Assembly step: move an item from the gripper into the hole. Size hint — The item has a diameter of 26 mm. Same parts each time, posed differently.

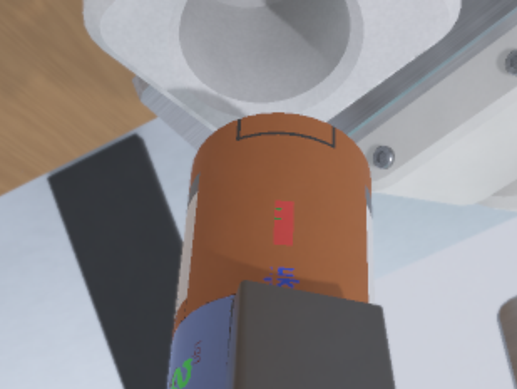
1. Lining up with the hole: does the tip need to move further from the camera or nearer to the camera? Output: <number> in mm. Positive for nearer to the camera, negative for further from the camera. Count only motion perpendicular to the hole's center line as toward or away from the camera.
+2.0
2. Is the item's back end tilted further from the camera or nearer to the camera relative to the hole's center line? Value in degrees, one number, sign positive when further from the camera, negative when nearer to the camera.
-2
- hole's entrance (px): [266, 43]
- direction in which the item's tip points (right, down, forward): [0.01, -0.86, 0.51]

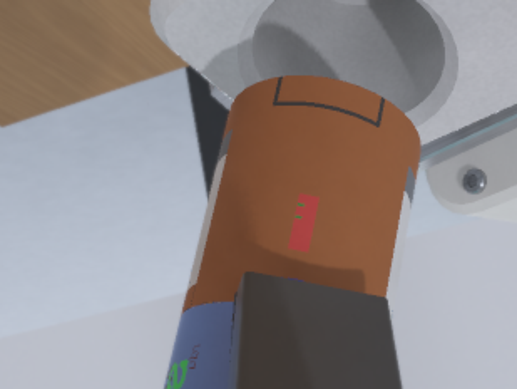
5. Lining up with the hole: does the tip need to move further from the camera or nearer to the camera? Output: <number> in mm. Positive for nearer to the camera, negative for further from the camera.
-1.1
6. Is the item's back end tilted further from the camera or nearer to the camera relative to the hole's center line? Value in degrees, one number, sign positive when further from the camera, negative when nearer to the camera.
+9
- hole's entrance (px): [347, 68]
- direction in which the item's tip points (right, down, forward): [0.18, -0.95, 0.25]
